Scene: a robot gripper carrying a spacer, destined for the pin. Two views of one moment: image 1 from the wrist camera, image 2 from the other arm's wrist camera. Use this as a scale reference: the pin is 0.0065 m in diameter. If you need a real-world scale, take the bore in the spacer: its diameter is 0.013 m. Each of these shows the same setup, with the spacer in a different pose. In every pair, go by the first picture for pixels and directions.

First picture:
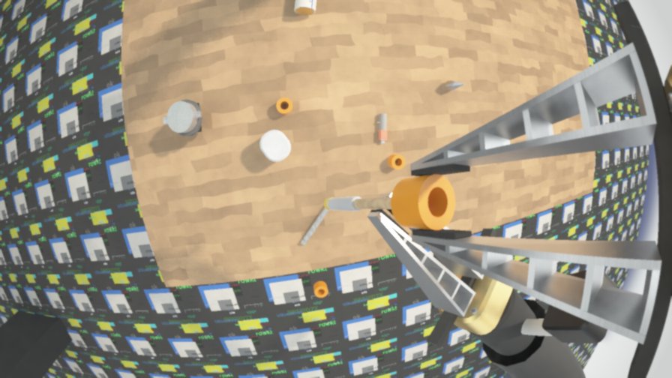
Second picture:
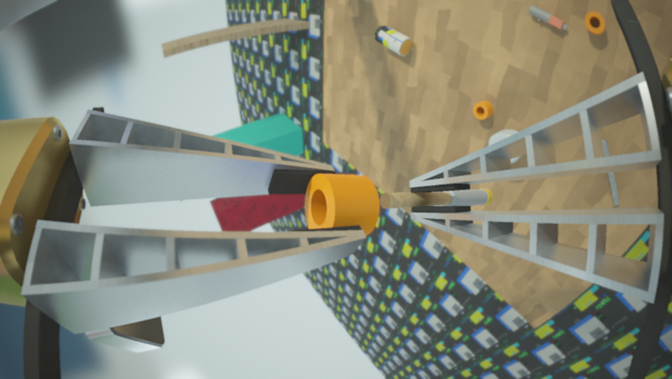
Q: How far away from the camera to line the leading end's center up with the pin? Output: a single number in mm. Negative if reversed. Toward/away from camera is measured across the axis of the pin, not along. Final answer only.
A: 2.6

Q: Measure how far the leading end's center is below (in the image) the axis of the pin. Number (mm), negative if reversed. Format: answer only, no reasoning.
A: 0.0

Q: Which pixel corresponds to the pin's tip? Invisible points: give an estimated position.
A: (399, 202)

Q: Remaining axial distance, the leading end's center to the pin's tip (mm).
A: 10.7 mm

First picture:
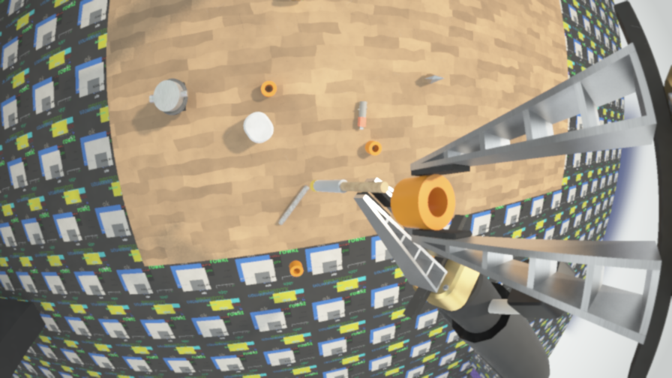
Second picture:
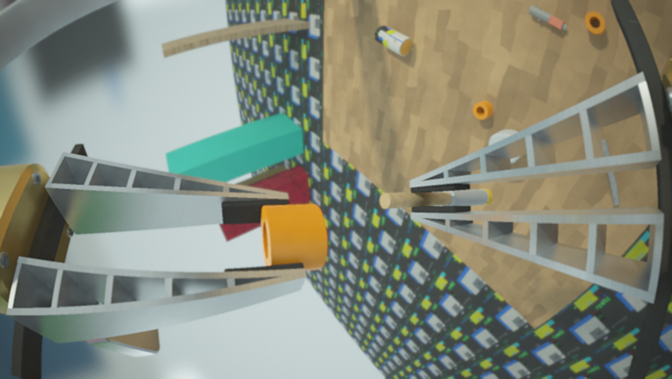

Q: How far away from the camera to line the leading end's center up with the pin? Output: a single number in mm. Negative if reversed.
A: 10.4

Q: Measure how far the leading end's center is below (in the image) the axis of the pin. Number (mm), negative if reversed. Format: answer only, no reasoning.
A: 7.5

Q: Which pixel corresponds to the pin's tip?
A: (384, 187)

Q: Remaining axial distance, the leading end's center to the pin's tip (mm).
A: 29.6 mm
